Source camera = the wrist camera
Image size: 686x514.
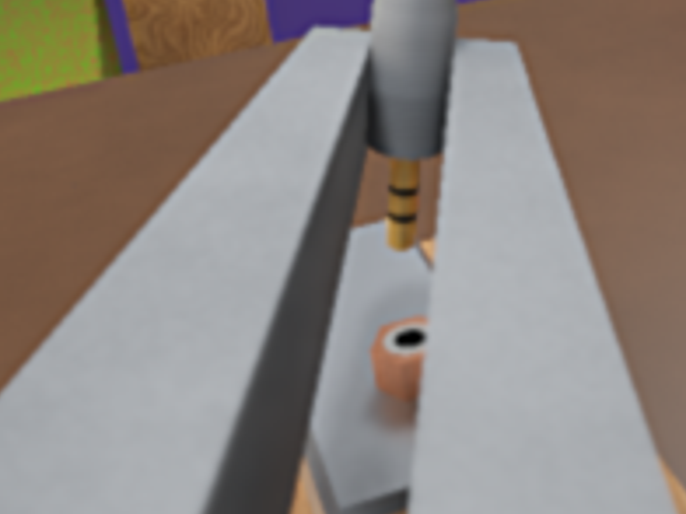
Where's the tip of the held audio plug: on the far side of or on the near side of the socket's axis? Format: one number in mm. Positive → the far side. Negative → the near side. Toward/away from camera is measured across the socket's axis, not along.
2.2
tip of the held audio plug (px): [400, 246]
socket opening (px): [410, 338]
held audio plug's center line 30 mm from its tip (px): [415, 12]
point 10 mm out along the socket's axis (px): [399, 268]
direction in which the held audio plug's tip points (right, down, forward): [-0.08, 0.92, 0.39]
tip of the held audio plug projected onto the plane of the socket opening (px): [413, 328]
